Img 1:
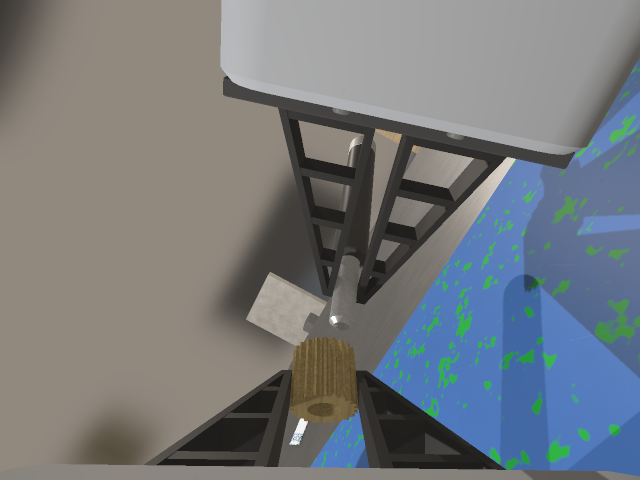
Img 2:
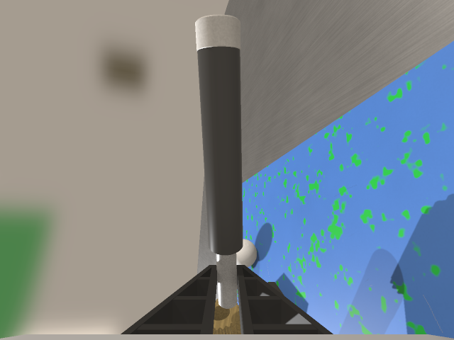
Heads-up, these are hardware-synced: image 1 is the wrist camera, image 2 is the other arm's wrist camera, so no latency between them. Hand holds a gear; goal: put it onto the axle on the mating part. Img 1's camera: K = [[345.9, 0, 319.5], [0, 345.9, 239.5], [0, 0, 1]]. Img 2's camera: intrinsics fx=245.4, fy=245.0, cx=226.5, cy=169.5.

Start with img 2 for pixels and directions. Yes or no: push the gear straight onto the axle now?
No. Swing the gear's back end 7° left and 6° to the far side, pivoting on its leading end. Move the gear 5 mm right and 5 mm to the near side. Then push it straight on.
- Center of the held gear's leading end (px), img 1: (324, 353)
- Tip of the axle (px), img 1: (341, 326)
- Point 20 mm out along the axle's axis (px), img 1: (335, 373)
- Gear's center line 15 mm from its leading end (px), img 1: (323, 390)
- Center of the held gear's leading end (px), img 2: (220, 312)
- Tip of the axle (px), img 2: (228, 303)
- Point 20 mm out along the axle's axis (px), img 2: (229, 332)
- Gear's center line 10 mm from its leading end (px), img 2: (222, 327)
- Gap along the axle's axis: 11 mm
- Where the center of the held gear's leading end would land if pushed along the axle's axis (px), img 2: (219, 297)
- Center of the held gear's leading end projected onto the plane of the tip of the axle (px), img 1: (327, 329)

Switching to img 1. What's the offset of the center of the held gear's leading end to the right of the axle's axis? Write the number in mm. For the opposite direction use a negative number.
-5
